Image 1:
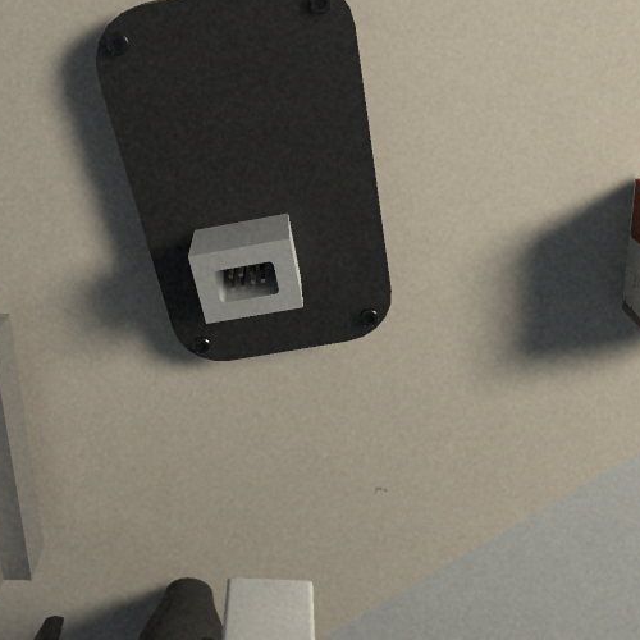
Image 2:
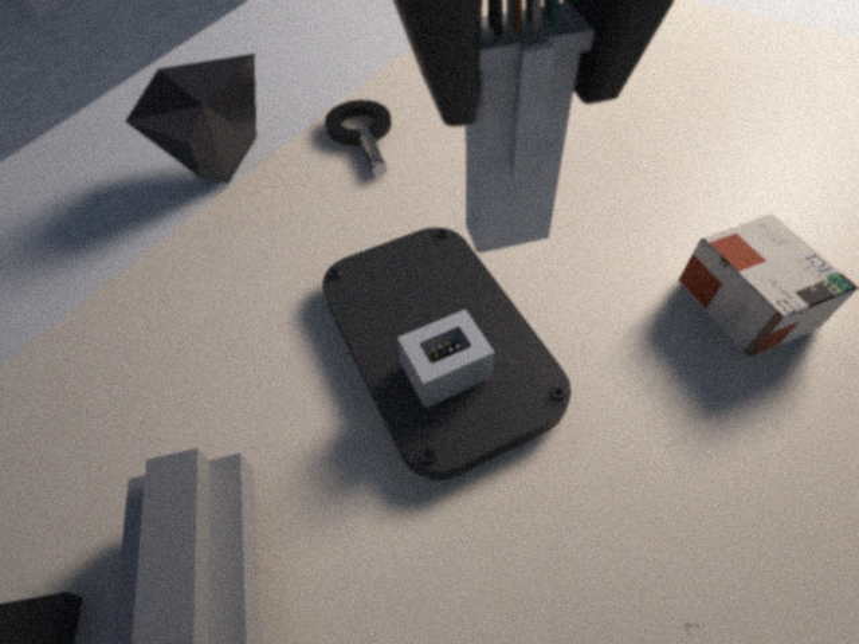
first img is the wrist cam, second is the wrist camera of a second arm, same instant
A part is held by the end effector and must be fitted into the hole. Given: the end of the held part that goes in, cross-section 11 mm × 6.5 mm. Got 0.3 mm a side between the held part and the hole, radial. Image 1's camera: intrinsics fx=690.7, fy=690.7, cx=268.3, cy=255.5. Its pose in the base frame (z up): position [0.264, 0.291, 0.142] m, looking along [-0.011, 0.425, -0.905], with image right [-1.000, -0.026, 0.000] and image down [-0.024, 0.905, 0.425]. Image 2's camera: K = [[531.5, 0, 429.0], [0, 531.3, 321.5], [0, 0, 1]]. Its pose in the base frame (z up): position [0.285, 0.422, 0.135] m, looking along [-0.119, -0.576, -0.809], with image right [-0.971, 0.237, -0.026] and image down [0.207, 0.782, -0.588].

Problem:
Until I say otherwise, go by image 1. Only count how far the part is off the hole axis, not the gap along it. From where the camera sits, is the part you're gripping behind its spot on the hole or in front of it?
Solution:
Behind

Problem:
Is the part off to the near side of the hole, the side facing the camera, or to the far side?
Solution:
far

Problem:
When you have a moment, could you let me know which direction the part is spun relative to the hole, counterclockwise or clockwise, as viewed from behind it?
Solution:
Clockwise

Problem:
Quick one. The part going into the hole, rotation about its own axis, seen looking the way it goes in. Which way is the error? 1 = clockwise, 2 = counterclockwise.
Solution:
1

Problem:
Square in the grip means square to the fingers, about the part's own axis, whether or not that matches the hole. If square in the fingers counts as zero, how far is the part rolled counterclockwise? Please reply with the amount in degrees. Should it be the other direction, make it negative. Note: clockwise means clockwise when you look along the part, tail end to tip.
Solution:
0
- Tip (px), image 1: (269, 595)
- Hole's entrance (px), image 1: (246, 282)
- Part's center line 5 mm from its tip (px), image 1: (268, 629)
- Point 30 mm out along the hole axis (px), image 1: (241, 373)
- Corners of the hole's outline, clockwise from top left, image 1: (213, 271), (272, 260), (279, 293), (221, 303)
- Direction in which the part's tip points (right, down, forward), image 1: [0.03, -0.40, 0.91]
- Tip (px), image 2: (506, 232)
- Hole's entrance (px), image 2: (445, 344)
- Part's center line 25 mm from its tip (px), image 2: (520, 65)
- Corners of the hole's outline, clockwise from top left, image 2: (418, 343), (459, 325), (472, 346), (430, 364)
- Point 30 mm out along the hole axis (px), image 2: (445, 262)
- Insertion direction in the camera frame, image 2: [0.03, 0.59, 0.81]
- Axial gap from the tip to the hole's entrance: 54 mm
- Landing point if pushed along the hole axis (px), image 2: (485, 403)
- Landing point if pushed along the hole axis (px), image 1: (269, 361)

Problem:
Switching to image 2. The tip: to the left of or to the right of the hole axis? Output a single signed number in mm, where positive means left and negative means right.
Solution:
-10

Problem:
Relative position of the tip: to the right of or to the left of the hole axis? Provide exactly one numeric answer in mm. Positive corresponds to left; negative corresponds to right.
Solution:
-10
